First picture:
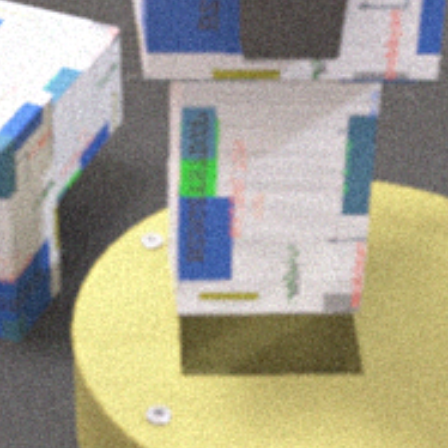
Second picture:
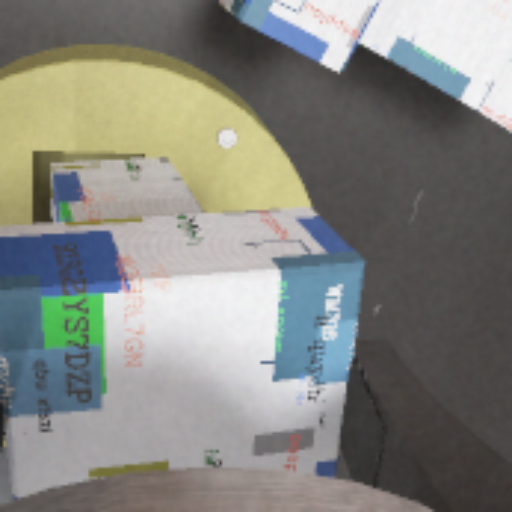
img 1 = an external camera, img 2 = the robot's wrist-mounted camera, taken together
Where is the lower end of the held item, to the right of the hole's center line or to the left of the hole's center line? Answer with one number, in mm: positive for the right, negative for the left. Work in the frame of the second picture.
5.5
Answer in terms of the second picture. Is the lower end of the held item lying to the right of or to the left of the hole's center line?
Right
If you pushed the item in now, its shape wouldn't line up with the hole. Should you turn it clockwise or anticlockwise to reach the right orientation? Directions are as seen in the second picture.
Turn it clockwise.
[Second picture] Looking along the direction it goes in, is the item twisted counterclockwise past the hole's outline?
Yes.
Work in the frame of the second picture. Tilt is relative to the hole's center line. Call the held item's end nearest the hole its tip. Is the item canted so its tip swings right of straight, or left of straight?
Left
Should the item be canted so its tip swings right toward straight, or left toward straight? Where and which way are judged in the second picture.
Right
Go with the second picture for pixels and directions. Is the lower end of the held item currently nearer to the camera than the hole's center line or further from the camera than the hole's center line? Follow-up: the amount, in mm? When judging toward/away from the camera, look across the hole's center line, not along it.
Nearer, 1.6 mm
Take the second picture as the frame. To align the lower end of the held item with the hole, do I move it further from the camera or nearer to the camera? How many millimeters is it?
Further, 1.6 mm
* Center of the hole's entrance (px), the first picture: (268,335)
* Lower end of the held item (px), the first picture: (261,285)
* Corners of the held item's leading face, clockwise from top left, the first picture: (173,259), (335,258), (353,312), (182,315)
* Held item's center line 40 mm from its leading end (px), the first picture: (270,108)
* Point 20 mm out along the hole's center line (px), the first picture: (273,258)
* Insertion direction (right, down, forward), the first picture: [-0.05, 0.72, 0.69]
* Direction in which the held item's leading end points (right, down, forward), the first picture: [-0.05, 0.81, 0.58]
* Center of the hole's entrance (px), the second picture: (87,227)
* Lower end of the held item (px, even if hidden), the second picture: (109,235)
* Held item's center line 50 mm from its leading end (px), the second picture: (147,338)
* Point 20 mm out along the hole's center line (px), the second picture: (84,259)
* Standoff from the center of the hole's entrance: 8.9 mm
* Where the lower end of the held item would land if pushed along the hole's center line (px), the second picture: (109,222)
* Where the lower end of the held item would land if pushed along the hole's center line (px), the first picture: (259,318)
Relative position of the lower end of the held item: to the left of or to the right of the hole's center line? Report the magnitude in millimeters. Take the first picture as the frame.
Left, 2.0 mm
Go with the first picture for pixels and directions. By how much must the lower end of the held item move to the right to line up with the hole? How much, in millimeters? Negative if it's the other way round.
2.0
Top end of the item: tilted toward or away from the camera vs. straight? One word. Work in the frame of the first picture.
away
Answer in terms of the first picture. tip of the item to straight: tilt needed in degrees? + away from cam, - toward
+8°
